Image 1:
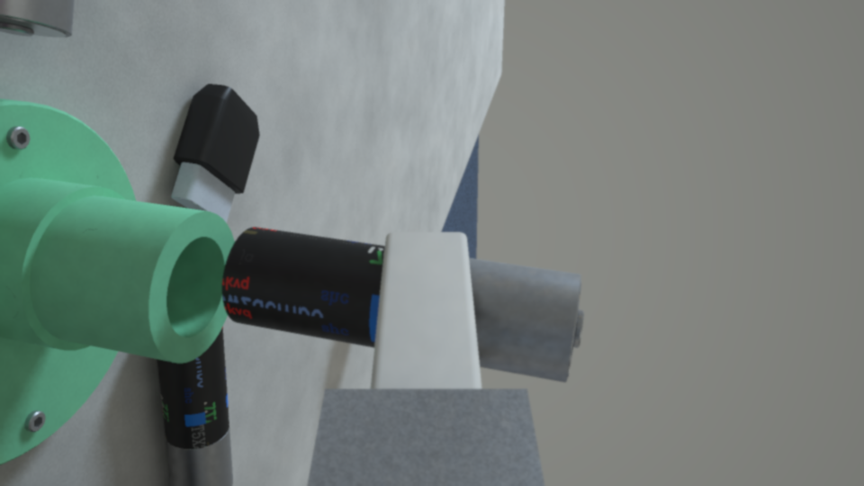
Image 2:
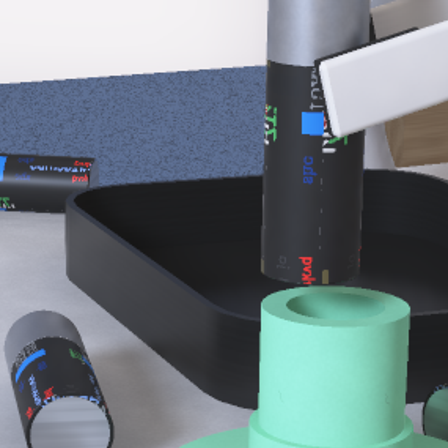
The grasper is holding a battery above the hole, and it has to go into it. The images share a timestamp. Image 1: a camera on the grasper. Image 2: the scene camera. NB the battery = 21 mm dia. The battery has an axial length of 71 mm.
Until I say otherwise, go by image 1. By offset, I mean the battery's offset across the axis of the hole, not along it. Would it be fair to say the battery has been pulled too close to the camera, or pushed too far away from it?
pushed
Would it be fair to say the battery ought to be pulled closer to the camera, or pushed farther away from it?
pulled
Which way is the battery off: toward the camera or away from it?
Away from the camera, 4.8 mm.
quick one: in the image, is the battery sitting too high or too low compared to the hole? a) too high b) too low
a
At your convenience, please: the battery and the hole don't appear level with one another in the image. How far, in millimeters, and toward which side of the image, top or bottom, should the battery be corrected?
Toward the bottom, 4.3 mm
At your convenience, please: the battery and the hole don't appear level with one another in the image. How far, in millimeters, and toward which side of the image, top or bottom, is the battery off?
Toward the top, 4.3 mm
